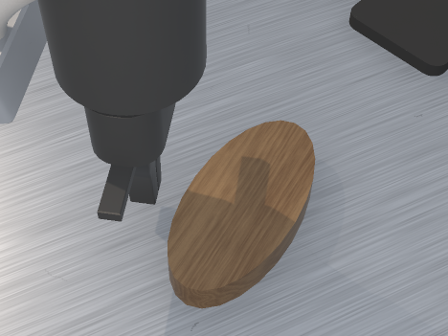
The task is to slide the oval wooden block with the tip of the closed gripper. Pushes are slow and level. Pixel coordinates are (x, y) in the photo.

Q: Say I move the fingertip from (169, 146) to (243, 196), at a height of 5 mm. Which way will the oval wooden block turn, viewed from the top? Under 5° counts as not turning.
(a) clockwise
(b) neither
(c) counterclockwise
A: a
